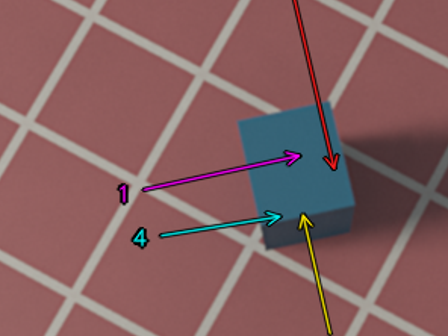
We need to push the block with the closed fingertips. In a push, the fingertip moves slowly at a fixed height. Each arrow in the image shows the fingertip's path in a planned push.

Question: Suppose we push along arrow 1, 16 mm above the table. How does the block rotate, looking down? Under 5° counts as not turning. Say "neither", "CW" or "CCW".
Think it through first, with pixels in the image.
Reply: The push goes from (143, 189) to (298, 155).
In the image, it goes mostly right.
The center of mass is at (296, 179).
The push's line passes above the center of mass.
Pushing right, above the center of mass, turns it clockwise.
Answer: CW
